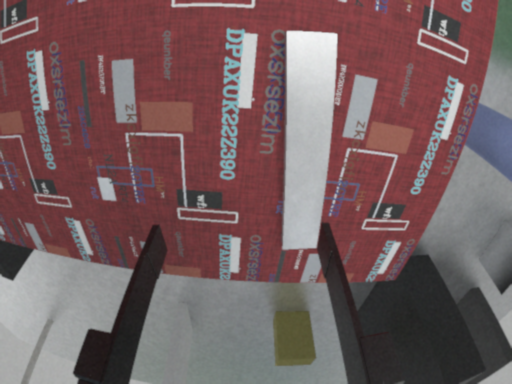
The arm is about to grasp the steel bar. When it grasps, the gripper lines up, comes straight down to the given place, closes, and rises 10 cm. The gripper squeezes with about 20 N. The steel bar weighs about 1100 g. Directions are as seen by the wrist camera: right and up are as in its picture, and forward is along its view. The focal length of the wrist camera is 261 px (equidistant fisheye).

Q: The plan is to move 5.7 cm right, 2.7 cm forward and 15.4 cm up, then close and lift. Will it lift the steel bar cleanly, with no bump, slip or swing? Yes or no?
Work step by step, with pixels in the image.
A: Open fingertips: (258, 27) and (369, 35)
Their height above the table: 1.1 cm
Way in: clear.
The fingers overlap it by 0.4 cm from their tips.
Width at the pads: 4.0 cm
Once gripped, the pads press on it head-on.
Weight: about 1100 g
Center of mass: (306, 157), 11.1 cm horizontally from the middle of where it's gripped
That's more twist than the pads can resist.
Answer: No

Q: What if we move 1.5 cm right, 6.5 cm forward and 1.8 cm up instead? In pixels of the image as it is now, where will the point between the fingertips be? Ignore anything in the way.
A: (263, 202)

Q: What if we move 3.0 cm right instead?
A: (292, 237)
